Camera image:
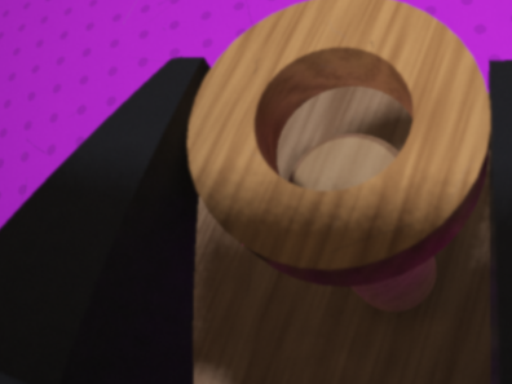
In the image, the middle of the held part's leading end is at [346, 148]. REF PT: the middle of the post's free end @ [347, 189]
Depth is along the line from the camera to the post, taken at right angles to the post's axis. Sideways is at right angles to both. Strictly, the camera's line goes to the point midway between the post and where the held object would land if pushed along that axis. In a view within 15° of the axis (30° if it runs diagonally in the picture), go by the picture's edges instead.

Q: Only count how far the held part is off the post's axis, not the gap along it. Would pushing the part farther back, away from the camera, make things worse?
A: Yes

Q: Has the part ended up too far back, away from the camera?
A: Yes

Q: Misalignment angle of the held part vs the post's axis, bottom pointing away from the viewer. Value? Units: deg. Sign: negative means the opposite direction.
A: 0
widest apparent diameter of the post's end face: 114 px
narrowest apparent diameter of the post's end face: 105 px
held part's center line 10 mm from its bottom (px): [333, 117]
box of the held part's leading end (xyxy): [217, 36, 487, 286]
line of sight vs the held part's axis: 28°
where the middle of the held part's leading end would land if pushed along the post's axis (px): [348, 152]
